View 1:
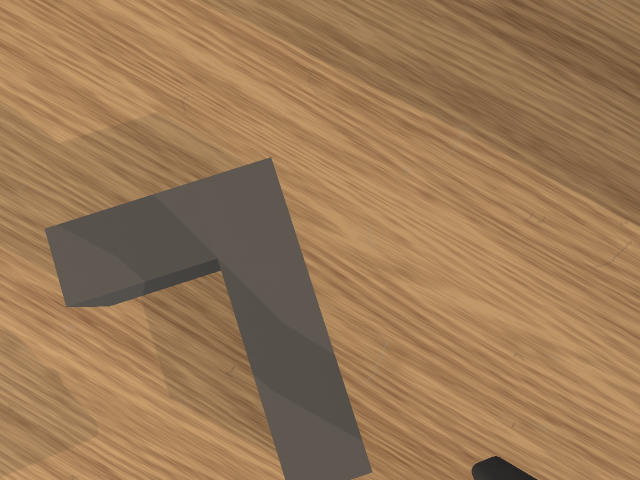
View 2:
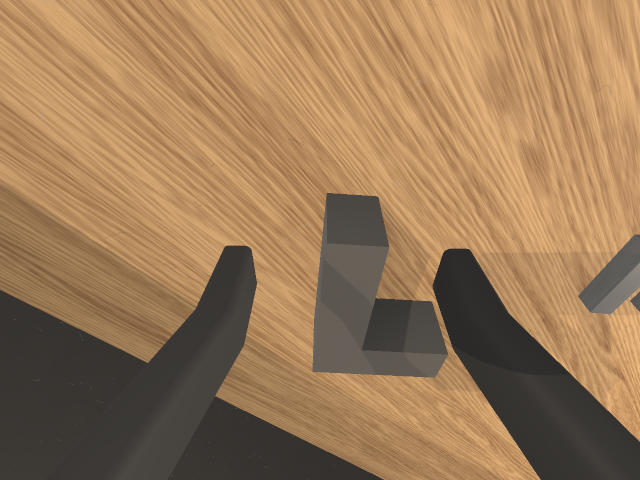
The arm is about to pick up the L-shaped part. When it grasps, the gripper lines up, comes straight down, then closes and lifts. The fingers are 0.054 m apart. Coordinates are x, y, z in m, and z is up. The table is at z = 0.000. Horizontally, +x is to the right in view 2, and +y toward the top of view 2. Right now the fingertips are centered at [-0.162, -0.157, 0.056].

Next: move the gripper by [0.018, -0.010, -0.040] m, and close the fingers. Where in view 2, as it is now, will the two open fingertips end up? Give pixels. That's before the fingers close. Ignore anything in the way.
[316, 214] and [451, 216]

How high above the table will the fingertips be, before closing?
0.017 m

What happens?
It's held firmly, and lifts cleanly.

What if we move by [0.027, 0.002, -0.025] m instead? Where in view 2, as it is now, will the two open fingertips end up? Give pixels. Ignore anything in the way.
[344, 214] and [499, 216]

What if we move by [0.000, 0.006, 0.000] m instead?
[251, 251] and [442, 254]
